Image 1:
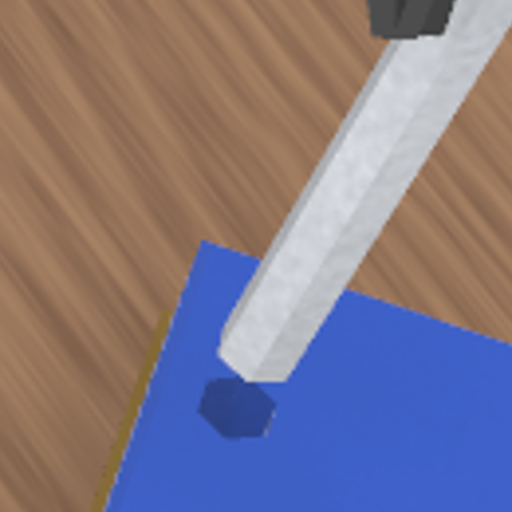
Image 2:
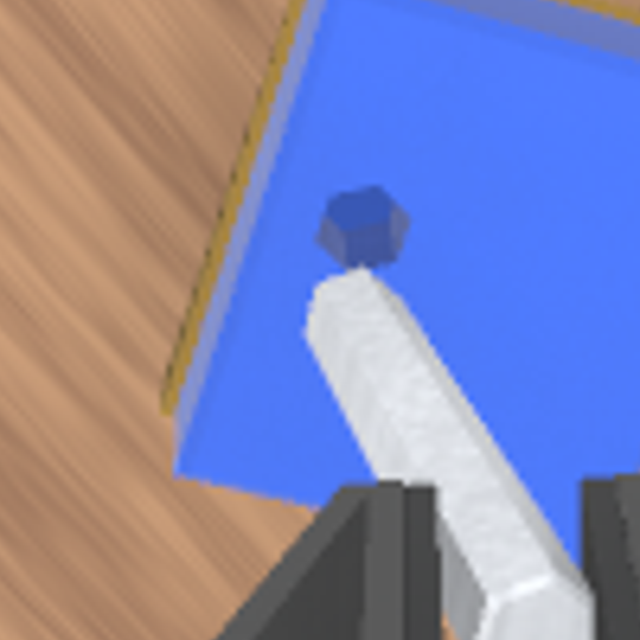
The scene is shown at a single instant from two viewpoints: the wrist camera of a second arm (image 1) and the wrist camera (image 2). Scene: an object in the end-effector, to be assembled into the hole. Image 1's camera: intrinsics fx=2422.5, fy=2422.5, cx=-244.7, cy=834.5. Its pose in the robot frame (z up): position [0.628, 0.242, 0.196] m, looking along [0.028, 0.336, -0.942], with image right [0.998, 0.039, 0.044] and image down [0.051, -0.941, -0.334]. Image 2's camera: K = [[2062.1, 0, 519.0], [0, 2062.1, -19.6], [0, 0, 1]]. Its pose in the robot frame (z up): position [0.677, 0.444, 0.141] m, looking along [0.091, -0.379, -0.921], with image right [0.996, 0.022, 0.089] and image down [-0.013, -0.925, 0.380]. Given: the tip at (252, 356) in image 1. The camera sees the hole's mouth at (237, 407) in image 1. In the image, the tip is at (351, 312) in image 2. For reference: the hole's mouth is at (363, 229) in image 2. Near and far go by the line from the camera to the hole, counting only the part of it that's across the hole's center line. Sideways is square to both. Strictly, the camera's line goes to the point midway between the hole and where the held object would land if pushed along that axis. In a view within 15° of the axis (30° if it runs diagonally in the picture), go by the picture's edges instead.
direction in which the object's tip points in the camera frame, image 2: [-0.27, -0.18, 0.95]
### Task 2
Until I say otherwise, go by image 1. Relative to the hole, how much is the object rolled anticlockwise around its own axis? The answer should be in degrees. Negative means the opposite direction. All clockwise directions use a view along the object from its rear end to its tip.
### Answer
+4
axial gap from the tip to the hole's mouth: 11 mm
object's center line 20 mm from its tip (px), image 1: (347, 200)
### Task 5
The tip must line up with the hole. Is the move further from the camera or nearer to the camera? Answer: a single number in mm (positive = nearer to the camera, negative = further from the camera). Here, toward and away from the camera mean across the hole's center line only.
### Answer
-3
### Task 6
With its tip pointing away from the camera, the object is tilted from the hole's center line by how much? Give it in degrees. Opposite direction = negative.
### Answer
-7
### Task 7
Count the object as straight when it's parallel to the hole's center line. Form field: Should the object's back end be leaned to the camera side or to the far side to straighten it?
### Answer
The back end should be leaned 7° to the camera side.
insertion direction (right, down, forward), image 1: [-0.09, 0.45, 0.89]
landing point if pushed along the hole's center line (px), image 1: (222, 426)
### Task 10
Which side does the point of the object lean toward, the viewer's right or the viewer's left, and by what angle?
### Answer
The viewer's left, 6°
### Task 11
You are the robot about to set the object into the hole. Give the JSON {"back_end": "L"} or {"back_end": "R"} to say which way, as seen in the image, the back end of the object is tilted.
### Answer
{"back_end": "R"}
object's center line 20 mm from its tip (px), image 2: (408, 411)
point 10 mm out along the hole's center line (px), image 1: (266, 341)
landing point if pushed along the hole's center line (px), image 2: (343, 258)
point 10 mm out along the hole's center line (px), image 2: (371, 278)
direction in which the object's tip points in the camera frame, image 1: [-0.23, 0.50, 0.84]
